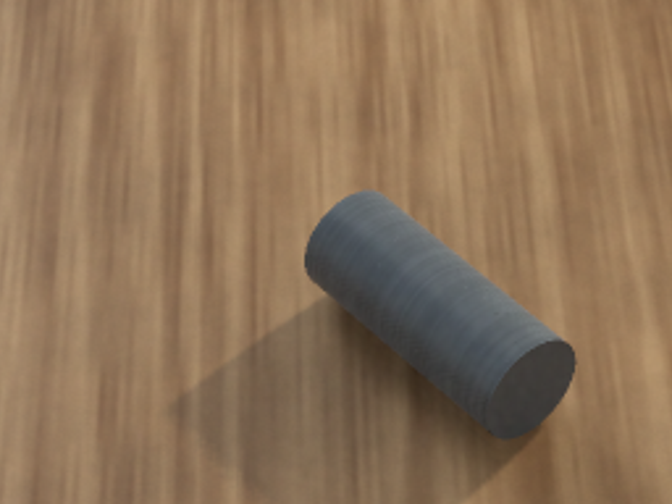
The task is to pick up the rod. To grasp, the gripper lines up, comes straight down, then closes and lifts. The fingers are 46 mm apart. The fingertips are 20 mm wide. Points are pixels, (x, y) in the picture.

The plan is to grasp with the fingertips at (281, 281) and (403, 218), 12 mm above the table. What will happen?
It's held firmly, and lifts cleanly.
